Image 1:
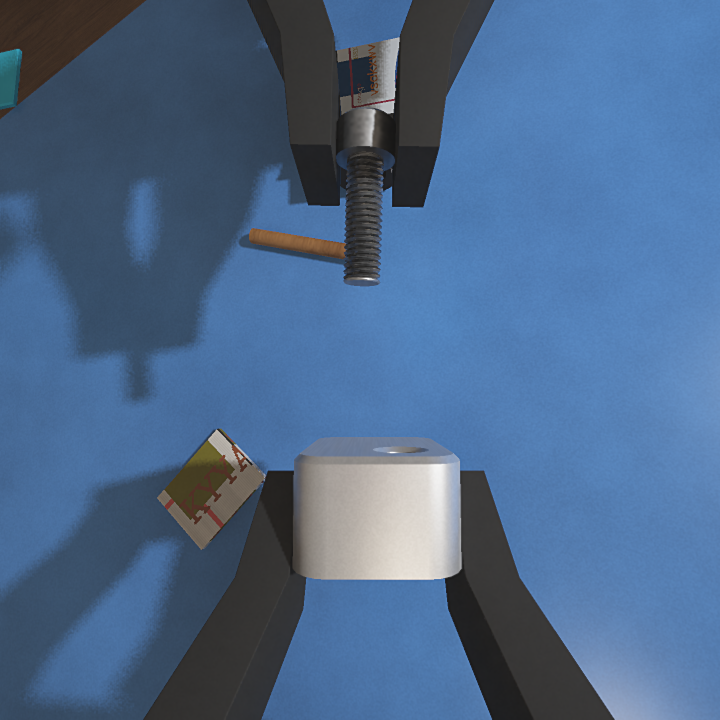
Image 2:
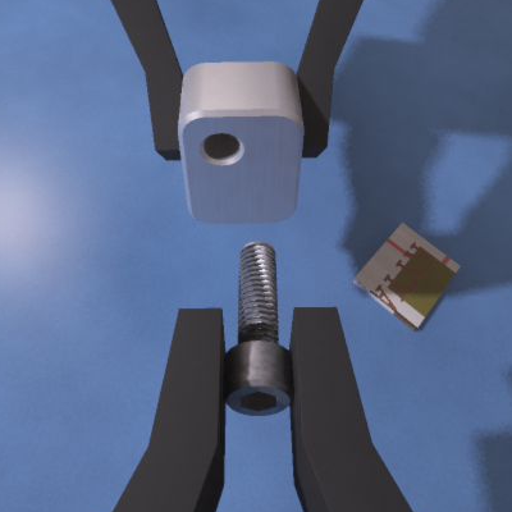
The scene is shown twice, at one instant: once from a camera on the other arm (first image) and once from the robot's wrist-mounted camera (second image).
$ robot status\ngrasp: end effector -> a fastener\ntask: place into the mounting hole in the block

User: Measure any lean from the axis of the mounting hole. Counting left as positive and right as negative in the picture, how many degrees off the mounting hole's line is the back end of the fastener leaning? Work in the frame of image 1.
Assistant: -2°

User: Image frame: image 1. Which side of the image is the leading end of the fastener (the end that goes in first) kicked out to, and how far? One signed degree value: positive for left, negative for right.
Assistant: 2°

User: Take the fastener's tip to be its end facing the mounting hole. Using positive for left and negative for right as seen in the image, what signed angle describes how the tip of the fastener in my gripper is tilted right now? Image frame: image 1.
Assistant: 2°

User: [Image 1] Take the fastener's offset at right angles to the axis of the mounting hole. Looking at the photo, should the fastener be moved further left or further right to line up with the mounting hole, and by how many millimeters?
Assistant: Further right, 6.1 mm

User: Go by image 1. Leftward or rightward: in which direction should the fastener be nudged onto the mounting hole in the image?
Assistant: Rightward

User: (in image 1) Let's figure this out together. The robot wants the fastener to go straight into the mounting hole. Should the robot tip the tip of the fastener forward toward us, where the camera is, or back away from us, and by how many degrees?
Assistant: Forward toward us, 5 degrees.

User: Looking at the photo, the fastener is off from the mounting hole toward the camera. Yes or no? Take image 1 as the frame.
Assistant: Yes

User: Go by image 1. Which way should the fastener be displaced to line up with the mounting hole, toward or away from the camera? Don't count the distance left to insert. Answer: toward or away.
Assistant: away
